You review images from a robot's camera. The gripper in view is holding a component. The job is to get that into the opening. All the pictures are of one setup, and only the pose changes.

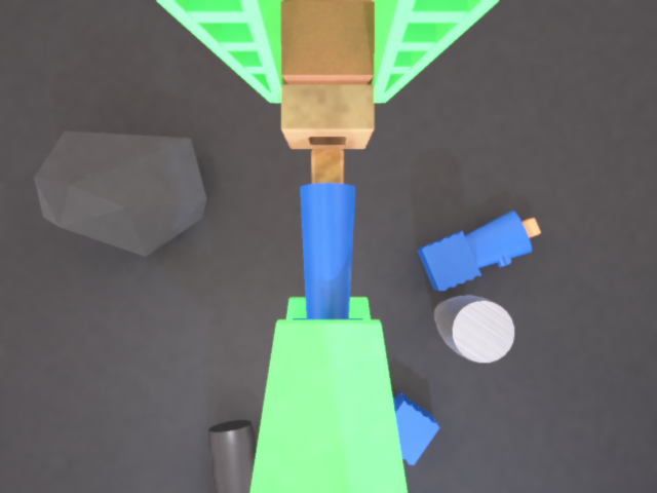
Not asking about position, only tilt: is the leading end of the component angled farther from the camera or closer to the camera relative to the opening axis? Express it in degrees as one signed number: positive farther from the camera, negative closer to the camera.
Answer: 0

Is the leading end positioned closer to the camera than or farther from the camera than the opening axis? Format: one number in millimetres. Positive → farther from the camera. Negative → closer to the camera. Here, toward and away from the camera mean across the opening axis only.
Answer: 0.0

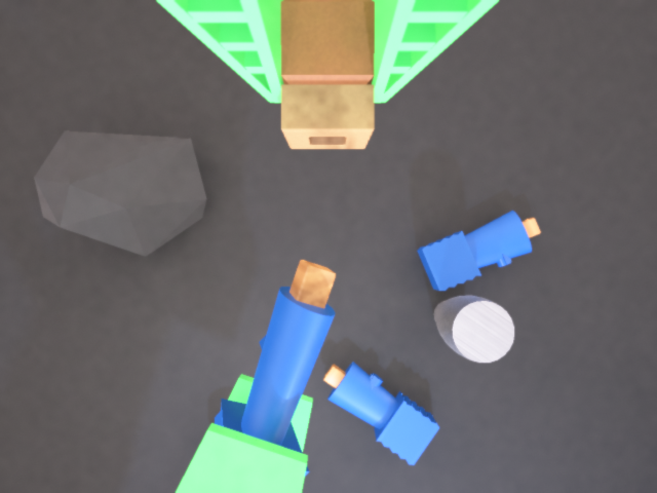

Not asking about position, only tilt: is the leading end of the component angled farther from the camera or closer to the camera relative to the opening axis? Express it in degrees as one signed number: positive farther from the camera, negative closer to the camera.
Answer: 0

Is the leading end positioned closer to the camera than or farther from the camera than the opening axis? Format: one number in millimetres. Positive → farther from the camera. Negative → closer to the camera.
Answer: 0.2

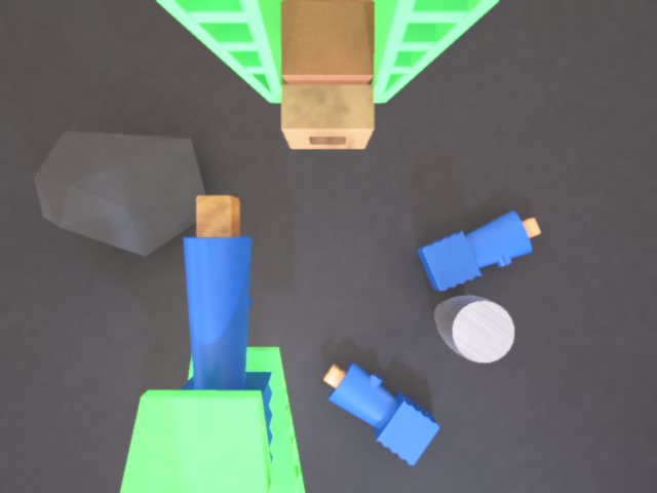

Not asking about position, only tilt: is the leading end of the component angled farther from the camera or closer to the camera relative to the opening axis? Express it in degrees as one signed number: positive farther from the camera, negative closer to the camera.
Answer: 0

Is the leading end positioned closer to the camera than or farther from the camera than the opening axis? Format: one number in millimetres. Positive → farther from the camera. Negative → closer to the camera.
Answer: -6.0

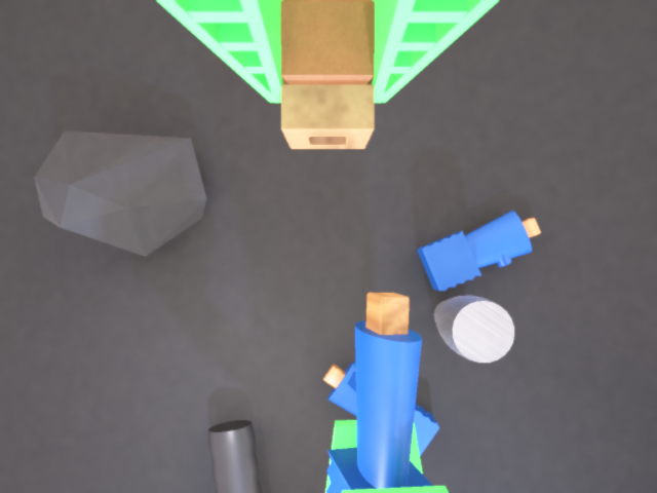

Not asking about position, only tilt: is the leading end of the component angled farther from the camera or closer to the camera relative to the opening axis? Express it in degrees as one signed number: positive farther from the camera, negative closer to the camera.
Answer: 3

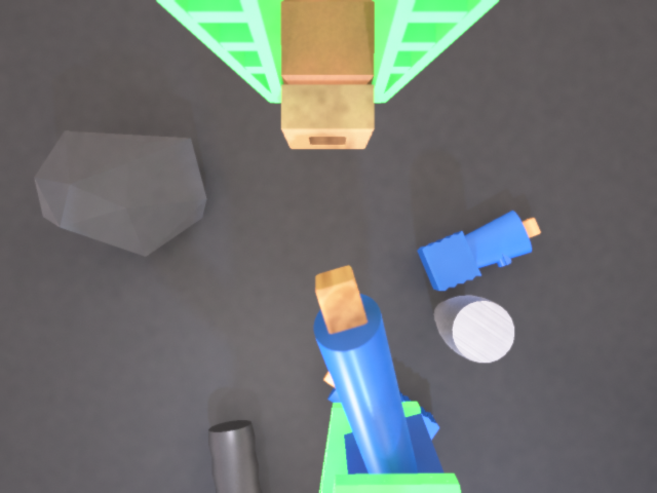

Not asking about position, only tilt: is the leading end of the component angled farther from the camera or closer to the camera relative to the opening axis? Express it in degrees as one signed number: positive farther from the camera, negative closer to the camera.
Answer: -12

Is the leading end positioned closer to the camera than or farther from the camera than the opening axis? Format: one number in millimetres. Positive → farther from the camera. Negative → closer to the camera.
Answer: -20.2

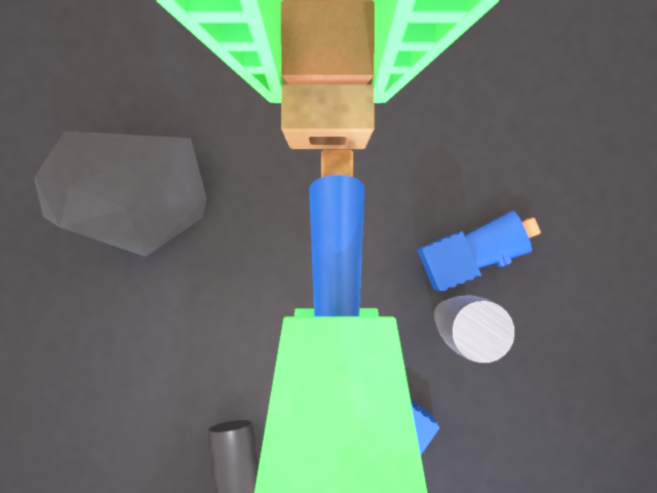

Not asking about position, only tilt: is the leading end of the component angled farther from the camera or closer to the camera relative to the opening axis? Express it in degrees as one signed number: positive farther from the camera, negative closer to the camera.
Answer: 10

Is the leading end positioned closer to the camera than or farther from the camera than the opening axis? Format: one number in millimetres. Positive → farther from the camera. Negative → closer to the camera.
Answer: 1.4

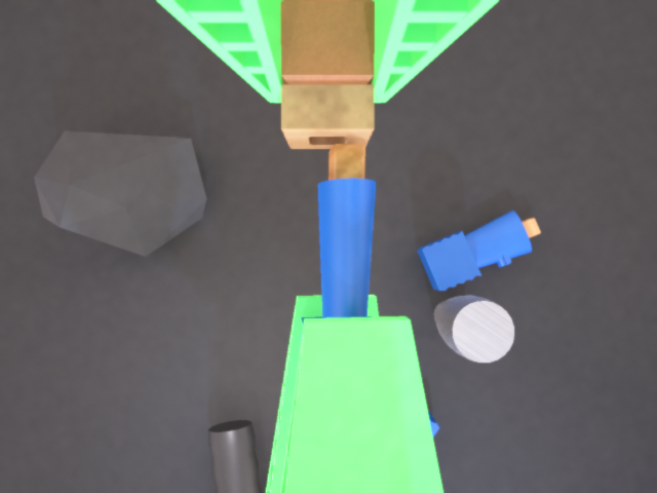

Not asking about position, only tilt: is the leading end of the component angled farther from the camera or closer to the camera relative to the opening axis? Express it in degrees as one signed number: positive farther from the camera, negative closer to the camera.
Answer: 0

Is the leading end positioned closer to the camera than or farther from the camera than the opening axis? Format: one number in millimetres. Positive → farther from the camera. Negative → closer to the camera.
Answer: -0.8

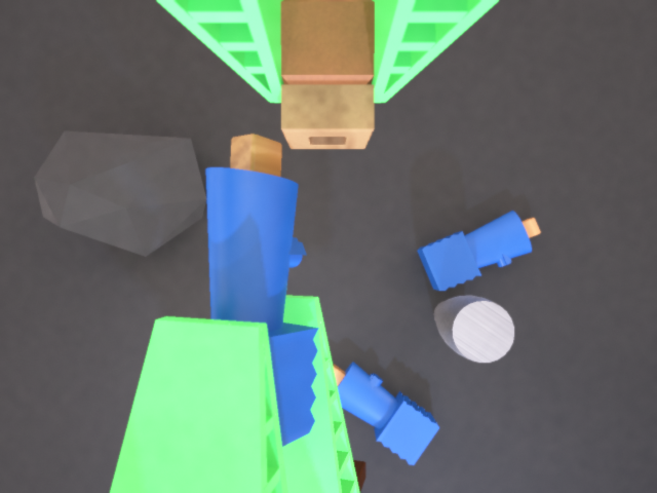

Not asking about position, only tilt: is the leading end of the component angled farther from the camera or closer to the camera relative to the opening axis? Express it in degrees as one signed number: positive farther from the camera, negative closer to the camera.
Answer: 3

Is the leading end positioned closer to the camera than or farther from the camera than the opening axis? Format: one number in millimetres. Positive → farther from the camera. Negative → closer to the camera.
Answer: -3.0
